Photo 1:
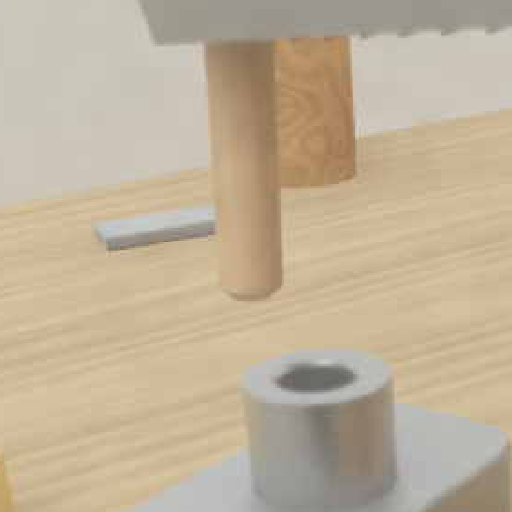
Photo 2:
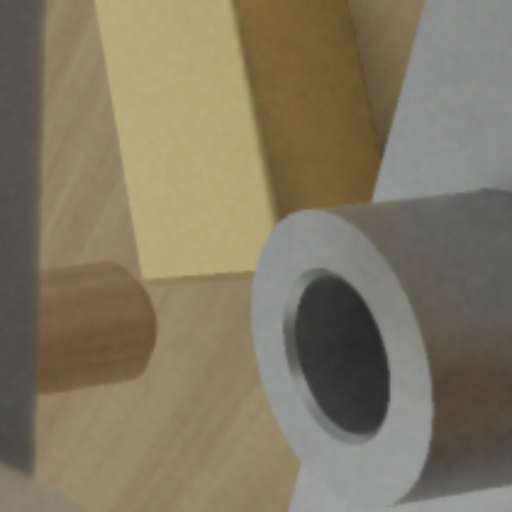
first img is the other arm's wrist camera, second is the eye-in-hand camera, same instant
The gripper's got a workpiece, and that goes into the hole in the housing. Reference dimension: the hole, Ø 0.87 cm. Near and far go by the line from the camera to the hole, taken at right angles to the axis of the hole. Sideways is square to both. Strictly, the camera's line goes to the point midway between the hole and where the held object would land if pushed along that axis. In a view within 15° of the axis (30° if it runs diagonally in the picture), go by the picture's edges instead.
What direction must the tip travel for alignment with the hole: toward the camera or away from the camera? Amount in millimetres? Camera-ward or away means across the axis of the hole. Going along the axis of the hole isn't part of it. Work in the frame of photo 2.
toward, 6.2 mm
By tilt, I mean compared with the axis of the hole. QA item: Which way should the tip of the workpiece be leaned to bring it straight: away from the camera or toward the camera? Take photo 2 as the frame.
The tip should be leaned 3° toward the camera.
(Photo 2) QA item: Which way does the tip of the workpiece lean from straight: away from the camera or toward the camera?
The tip leans 3° away from the camera.
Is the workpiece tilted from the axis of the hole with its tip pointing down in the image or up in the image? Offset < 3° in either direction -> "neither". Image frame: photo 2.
neither
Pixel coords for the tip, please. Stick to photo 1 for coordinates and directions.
(251, 294)
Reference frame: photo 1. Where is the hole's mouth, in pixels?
(316, 375)
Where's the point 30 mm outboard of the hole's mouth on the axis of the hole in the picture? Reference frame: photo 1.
(294, 91)
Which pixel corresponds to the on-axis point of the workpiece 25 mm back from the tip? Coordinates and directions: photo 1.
(239, 54)
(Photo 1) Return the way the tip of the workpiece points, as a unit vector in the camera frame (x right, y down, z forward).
[0.02, 0.90, 0.43]
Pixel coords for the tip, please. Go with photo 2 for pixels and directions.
(135, 317)
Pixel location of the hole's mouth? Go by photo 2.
(334, 355)
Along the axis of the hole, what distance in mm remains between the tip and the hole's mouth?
8.6 mm
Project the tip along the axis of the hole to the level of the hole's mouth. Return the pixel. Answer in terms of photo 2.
(261, 301)
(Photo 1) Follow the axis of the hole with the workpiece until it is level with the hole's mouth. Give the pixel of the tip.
(258, 369)
